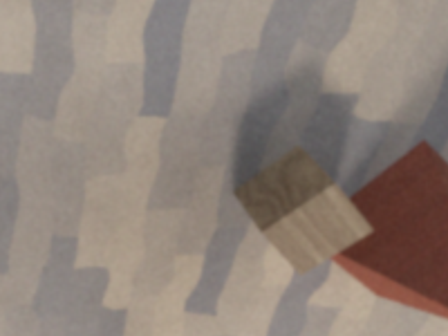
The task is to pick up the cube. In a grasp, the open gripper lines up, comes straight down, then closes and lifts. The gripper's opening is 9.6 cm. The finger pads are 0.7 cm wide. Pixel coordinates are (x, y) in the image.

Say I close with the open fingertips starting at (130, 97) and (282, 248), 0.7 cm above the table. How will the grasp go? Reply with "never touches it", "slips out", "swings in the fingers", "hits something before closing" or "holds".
slips out
